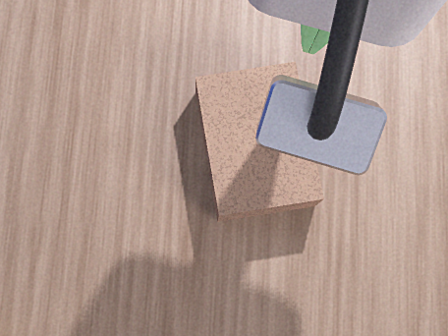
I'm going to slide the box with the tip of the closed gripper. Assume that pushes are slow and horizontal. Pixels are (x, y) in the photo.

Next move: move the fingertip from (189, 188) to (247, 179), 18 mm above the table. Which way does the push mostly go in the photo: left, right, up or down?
right

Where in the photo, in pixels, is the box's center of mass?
(256, 142)

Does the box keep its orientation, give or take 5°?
No.
